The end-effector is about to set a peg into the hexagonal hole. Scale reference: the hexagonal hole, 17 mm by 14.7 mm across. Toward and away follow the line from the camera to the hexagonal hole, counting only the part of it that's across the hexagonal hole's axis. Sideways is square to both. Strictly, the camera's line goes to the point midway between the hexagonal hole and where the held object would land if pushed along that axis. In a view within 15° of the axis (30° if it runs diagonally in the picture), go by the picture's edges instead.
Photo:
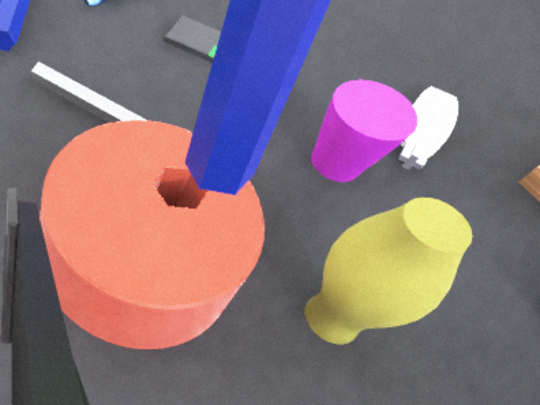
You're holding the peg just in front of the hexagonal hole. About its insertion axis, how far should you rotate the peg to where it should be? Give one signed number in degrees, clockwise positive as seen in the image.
-9.0°
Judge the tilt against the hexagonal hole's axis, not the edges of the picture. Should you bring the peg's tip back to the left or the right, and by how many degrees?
The left, 3.7°
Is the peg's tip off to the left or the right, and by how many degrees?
The right, 3.7°
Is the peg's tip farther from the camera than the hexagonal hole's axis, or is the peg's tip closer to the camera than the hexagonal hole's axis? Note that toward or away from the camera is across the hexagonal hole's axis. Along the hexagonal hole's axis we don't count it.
Closer
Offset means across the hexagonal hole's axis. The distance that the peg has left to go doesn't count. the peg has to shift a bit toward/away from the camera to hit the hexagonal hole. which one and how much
away, 25.5 mm
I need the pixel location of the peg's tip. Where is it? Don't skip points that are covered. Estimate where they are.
[218, 170]
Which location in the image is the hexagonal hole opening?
[180, 187]
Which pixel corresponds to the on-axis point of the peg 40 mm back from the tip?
[265, 39]
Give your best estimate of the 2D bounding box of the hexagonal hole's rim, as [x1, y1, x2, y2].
[154, 167, 206, 208]
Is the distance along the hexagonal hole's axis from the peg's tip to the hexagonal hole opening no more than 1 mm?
No
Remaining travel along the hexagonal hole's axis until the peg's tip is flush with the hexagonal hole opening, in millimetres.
45.9 mm
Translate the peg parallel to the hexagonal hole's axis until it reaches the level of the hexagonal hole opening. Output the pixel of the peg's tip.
[173, 261]
